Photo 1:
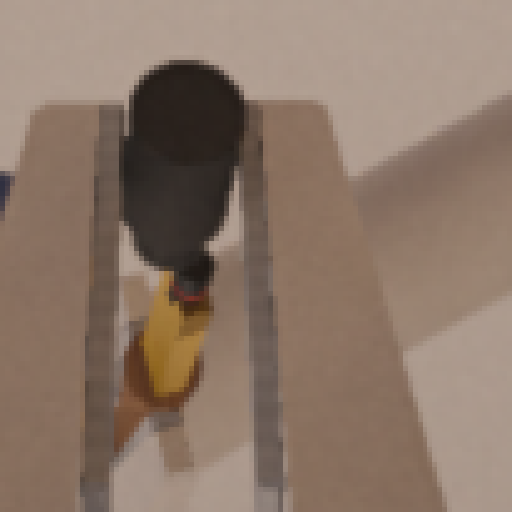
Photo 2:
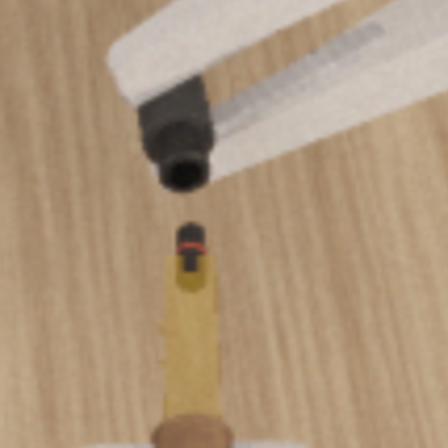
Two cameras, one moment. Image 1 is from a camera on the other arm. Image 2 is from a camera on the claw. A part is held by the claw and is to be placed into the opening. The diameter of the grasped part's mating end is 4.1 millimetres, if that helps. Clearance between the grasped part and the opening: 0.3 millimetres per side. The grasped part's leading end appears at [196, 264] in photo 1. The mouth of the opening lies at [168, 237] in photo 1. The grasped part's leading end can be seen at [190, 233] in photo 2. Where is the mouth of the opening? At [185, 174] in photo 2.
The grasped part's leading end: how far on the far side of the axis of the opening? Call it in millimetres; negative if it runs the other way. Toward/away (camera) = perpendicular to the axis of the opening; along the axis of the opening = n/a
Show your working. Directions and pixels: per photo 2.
Photo 2: tip at [190, 233], opening at [185, 174]
Photo 1: tip at [196, 264], opening at [168, 237]
Let g be the gap along the axis, d the offset away from photo 2's camera, and s the offset to the right in photo 2
s ≈ -0.7 mm
In photo 2 it looks 7.8 mm out along the axis: 0.64 g + 0.77 d = 7.8
In photo 1 it looks 3.2 mm across the axis (right is positive): 0.96 d + 0.28 s = 3.2
Solving: g = 7.9 mm, d = 3.5 mm
So: 3.5
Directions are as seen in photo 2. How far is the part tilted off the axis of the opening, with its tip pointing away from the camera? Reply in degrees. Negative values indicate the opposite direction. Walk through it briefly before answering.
Tip at [190, 233]
30 mm back along its center line: [192, 407]
If it were straight, that would be at [221, 405]
The difference has a component of 2.4 px toward the camera
At about 5.68 px/mm, that's 2.4 / 5.68 = 0.4 mm
Its rear end leans asin(0.4 / 30) = 1° that way, so its tip points away from the camera
So: 1
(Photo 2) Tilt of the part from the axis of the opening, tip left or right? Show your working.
Tip at [190, 233]
30 mm back along its center line: [192, 407]
If it were straight, that would be at [221, 405]
The difference has a component of 29.1 px left
At about 8.66 px/mm, that's 29.1 / 8.66 = 3.4 mm
Its rear end leans asin(3.4 / 30) = 7° that way, so its tip points right
So: right
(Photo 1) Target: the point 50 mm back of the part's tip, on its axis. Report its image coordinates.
[151, 400]
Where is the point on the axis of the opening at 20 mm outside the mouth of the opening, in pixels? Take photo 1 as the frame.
[155, 325]
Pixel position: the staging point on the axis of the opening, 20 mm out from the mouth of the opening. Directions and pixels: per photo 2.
[203, 276]
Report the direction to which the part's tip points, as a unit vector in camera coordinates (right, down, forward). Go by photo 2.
[-0.05, -0.63, 0.78]
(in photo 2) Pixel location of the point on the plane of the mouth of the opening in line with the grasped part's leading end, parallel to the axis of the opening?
[183, 194]
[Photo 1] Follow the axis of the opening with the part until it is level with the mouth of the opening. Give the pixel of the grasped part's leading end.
[202, 227]
